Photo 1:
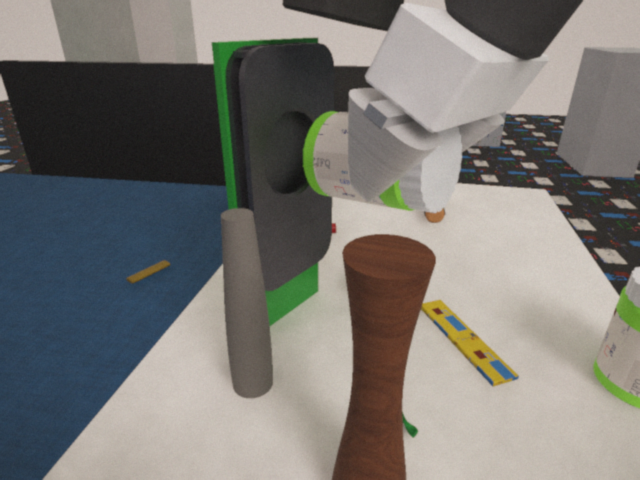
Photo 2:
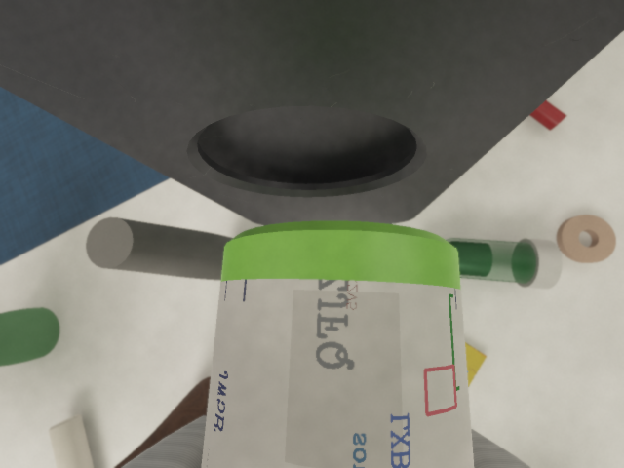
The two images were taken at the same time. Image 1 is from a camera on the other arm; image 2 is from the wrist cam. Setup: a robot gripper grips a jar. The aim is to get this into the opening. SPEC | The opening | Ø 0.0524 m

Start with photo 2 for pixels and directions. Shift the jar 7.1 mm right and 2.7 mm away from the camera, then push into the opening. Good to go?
No. That move goes the wrong way. Tilt the jar's back end 2 degrees right and 5 degrees away from the camera, pivoting on its leading end. Move the jar 7.1 mm left and 2.7 mm away from the camera. Then slide it straight in.
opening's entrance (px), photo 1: (295, 154)
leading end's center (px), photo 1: (328, 154)
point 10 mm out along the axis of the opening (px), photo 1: (307, 157)
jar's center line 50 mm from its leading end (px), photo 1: (399, 162)
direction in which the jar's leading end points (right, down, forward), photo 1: [-0.77, -0.21, 0.60]
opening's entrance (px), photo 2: (307, 168)
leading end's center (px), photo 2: (337, 247)
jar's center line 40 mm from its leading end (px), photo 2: (333, 440)
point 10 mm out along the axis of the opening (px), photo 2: (307, 207)
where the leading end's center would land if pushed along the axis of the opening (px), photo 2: (336, 164)
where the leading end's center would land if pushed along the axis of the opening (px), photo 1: (302, 148)

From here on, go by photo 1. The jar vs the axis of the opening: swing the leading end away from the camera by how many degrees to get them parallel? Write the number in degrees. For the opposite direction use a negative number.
-3

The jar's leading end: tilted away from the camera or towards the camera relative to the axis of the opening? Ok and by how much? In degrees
away, 3 degrees
